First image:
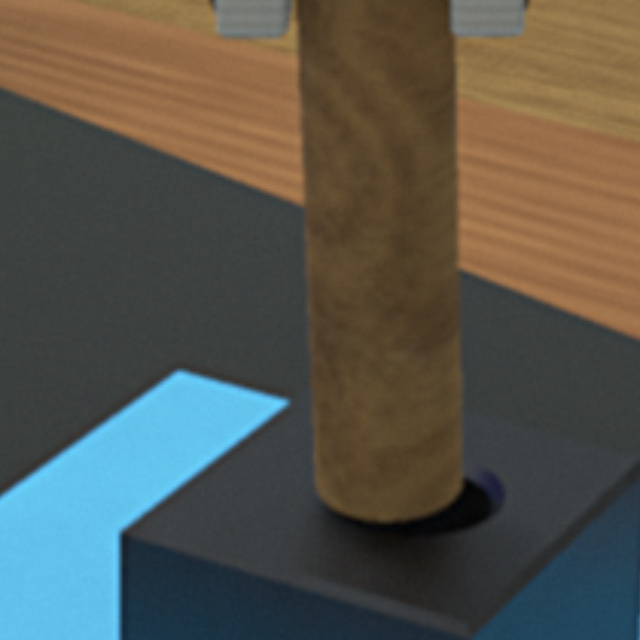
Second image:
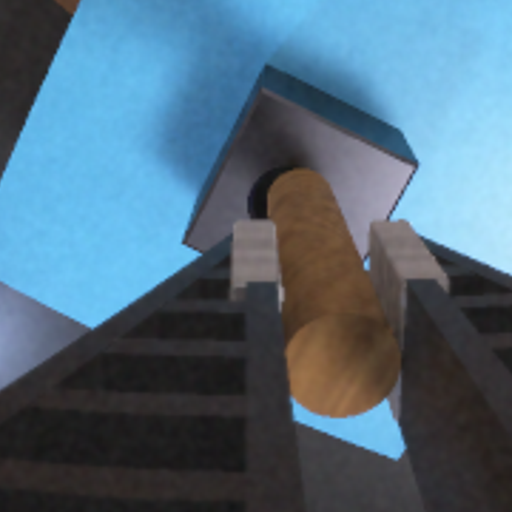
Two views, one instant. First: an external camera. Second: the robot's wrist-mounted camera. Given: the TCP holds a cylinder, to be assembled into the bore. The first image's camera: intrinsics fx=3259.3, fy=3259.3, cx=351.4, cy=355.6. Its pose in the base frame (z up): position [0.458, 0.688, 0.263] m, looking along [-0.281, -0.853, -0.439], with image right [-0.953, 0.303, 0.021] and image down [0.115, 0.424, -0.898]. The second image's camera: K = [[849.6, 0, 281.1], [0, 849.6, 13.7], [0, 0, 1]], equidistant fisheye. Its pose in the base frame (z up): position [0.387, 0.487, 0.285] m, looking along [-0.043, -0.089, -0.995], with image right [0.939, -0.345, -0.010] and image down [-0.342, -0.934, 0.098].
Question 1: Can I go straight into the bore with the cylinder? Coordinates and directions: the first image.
No. Swing the cylinder's tail end 3° right and 4° away from the camera, pivoting on its leading end. Move the cylinder 2.5 mm right and 1.4 mm away from the camera. Then push it straight in.

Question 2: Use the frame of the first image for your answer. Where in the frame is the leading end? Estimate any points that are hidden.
(389, 480)

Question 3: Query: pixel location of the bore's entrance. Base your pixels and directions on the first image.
(415, 492)

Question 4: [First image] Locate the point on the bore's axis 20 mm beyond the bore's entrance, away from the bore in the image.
(421, 298)

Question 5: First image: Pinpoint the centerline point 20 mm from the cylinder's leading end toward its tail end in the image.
(383, 292)

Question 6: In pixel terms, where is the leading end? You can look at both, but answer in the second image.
(300, 201)

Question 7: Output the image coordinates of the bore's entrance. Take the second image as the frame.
(288, 205)

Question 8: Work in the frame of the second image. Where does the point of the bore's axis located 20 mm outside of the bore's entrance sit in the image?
(288, 239)

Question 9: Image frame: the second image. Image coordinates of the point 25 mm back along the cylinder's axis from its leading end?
(309, 236)

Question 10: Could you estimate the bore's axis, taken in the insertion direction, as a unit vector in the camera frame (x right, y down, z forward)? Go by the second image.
[0.01, -0.10, 1.00]

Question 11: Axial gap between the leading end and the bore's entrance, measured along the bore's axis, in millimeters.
1.9 mm

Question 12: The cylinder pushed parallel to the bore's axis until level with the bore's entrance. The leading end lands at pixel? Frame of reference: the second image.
(300, 198)

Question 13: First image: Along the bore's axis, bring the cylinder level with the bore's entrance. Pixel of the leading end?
(388, 498)

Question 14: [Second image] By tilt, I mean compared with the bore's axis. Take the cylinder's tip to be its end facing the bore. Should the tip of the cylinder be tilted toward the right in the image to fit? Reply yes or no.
yes

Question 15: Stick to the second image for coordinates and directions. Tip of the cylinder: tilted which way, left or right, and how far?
3° to the left
